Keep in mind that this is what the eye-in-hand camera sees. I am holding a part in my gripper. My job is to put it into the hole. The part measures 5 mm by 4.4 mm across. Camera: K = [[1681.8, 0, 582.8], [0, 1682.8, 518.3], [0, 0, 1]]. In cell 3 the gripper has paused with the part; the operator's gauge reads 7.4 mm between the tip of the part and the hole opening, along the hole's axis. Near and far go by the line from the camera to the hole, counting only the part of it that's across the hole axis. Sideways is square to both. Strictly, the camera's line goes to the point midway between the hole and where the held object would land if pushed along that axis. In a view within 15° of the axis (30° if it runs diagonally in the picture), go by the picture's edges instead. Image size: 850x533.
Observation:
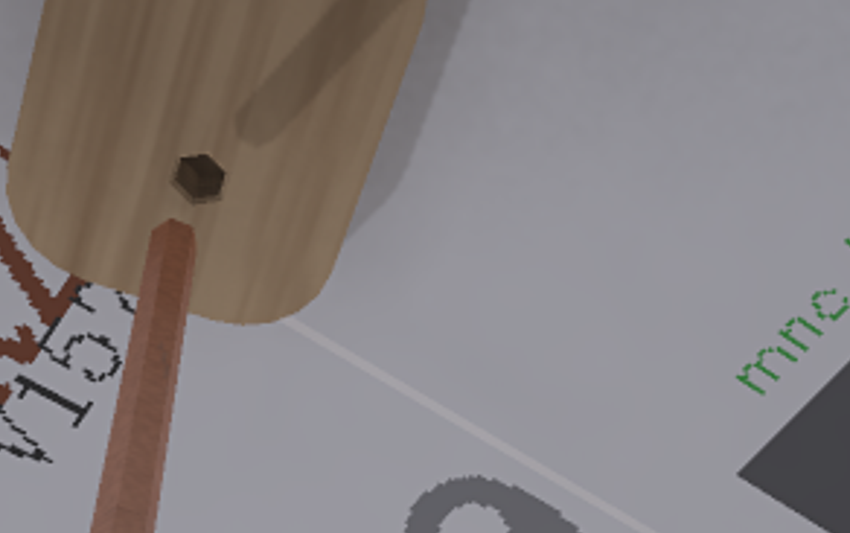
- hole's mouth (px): (199,178)
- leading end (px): (174,238)
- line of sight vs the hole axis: 28°
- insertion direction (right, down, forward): [-0.05, -0.61, 0.79]
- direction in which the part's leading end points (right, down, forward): [-0.12, -0.56, 0.82]
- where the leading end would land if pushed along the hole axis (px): (184,205)
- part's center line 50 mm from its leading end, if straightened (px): (90,524)

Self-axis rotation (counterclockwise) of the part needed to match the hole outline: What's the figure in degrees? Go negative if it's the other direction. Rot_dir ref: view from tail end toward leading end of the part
-24

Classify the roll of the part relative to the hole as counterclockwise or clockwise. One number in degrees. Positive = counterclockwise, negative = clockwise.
24

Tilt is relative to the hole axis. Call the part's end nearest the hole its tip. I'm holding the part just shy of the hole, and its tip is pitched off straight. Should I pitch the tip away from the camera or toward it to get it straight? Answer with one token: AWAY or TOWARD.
TOWARD

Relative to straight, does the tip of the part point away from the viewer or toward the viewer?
away

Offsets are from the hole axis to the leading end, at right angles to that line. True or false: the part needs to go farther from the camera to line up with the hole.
False

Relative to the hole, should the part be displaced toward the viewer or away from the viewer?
Toward the viewer

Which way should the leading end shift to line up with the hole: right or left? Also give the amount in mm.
right, 0.8 mm

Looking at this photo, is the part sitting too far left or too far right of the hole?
It's sitting too far left.
